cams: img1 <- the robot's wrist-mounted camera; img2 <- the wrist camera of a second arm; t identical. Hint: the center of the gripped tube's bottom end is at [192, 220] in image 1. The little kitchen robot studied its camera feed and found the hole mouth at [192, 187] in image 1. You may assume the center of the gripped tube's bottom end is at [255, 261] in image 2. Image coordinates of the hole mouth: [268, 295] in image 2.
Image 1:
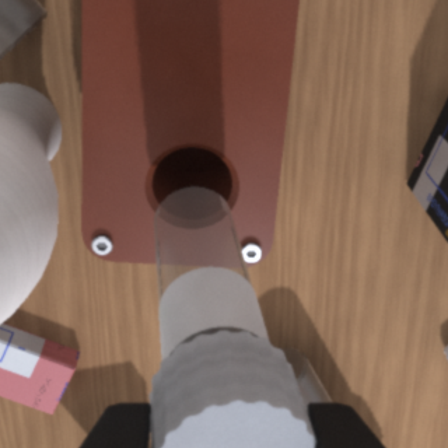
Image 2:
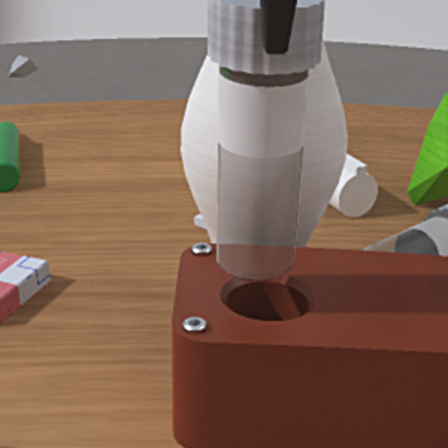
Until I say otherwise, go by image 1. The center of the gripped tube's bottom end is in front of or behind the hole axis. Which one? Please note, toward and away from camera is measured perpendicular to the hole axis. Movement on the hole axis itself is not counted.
behind
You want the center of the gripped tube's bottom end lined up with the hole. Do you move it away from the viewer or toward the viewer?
toward
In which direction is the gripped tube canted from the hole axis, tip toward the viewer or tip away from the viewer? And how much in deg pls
1 degree toward
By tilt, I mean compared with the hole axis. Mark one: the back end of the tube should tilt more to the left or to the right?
left
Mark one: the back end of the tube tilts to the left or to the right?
right
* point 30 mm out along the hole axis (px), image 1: [191, 255]
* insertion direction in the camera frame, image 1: [0.00, -0.31, 0.95]
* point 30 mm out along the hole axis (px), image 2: [275, 182]
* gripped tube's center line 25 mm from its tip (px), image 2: [259, 167]
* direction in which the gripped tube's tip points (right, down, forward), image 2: [-0.01, 0.71, 0.71]
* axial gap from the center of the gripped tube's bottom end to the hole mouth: 9.6 mm
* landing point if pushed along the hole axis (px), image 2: [253, 295]
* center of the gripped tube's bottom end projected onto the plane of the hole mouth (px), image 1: [192, 200]
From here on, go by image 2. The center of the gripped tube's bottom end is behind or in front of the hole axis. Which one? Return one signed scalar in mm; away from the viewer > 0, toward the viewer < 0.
-0.6
